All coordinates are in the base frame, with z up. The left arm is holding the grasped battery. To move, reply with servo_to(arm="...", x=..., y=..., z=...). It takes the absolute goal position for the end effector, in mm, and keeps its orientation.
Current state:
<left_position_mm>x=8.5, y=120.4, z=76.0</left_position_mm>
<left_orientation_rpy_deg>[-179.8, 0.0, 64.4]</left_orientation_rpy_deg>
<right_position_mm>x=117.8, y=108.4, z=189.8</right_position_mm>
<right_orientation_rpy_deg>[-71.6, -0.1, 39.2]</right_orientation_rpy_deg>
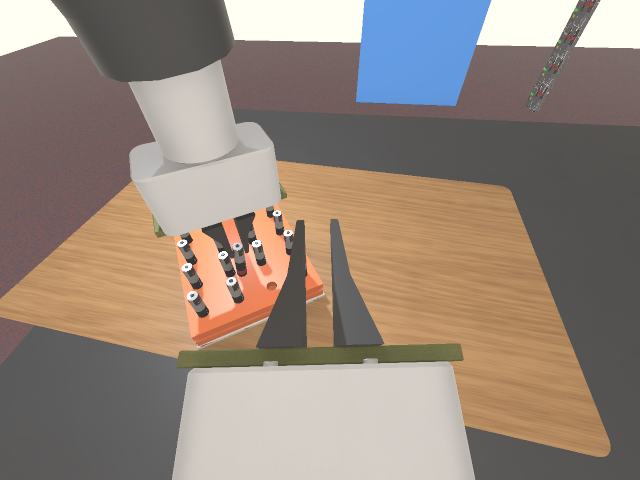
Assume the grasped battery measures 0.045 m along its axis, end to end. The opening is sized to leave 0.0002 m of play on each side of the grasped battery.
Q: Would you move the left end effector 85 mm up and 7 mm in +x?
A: servo_to(arm="left", x=15.5, y=120.4, z=161.0)

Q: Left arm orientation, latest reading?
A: [-179.8, 0.0, 64.4]
